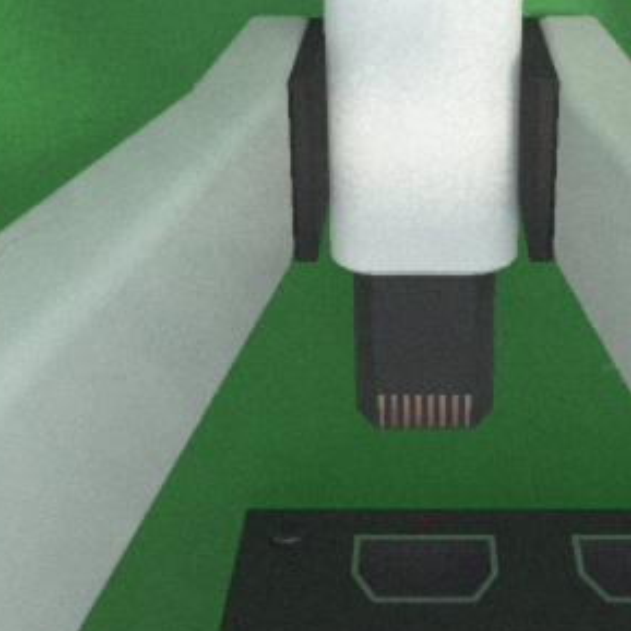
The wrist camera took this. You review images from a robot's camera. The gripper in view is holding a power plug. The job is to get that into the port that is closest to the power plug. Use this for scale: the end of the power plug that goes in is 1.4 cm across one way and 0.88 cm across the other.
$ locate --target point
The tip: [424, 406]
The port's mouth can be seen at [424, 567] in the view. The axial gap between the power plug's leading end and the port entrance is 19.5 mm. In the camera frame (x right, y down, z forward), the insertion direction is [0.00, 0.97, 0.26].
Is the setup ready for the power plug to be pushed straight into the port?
Yes. It's lined up and straight, so push it straight in.
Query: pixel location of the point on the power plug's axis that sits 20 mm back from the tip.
[424, 225]
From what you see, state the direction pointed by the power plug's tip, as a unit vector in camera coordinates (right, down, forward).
[0.00, 0.97, 0.26]
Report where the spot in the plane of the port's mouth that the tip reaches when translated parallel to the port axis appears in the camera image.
[424, 568]
